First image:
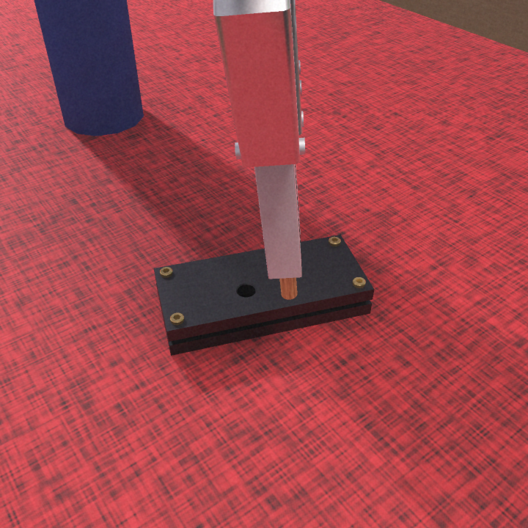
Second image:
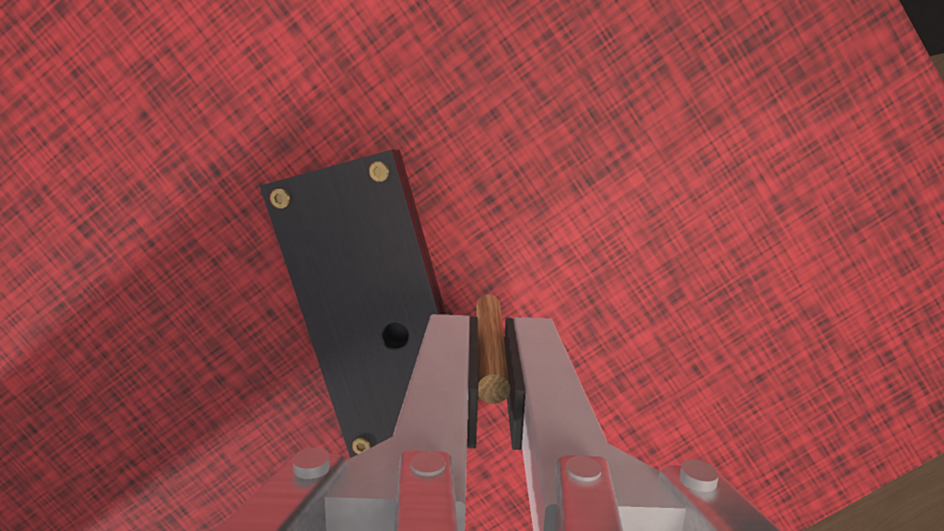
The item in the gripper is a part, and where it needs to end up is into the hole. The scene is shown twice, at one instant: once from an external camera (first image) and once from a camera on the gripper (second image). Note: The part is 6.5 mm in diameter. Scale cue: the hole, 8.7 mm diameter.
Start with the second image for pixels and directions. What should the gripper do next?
Tilt the part's back end 3.2° left and 4.4° towards the camera, pivoting on its tip. Shift the part 23.6 mm left and 26.6 mm away from the camera. Then guide it straight in.
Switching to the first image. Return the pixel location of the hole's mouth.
(246, 290)
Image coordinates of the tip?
(289, 293)
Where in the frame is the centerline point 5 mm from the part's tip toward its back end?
(288, 284)
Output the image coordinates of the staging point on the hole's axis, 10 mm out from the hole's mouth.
(245, 274)
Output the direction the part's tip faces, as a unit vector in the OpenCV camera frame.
[0.09, 0.73, 0.67]
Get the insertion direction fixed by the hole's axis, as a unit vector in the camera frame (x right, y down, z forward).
[0.00, 0.76, 0.65]
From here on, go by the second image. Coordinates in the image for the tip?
(488, 305)
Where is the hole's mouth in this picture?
(395, 336)
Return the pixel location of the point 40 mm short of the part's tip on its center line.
(492, 374)
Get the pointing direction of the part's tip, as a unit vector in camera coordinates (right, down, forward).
[0.00, -0.29, 0.96]
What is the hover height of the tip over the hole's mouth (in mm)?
26.6 mm
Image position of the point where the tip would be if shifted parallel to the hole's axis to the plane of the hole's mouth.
(488, 283)
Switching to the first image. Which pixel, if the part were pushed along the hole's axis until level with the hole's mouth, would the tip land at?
(287, 338)
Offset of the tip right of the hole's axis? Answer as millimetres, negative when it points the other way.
18.6
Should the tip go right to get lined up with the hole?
no
